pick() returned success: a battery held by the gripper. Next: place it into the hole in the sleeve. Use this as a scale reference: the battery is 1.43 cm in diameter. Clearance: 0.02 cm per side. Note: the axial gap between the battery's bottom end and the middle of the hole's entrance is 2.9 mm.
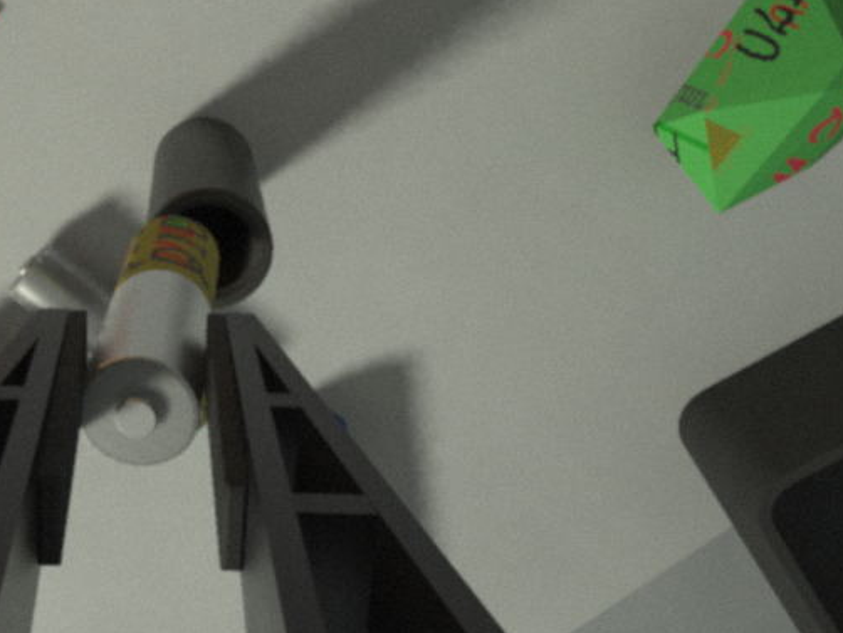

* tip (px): (174, 257)
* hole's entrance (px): (208, 250)
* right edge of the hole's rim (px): (254, 250)
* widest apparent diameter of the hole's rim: 91 px
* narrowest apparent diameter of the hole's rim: 85 px
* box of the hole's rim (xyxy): [163, 207, 254, 292]
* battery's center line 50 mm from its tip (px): (137, 413)
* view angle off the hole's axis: 19.4°
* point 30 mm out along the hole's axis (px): (212, 324)
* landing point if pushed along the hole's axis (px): (174, 251)
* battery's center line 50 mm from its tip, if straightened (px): (168, 405)
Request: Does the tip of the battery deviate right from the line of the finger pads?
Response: yes
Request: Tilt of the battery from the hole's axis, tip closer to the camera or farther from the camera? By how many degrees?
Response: closer, 1.3°
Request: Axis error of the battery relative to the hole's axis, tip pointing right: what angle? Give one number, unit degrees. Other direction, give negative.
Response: 4.1
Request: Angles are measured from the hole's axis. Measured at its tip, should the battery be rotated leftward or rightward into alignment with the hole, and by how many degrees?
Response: Leftward, 4.1°
